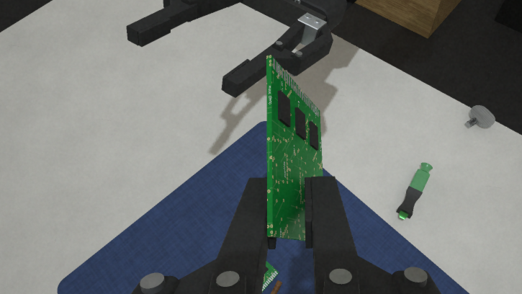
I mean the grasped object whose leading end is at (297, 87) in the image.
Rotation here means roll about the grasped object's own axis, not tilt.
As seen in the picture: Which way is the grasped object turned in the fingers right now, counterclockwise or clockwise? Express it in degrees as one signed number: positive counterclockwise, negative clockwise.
20
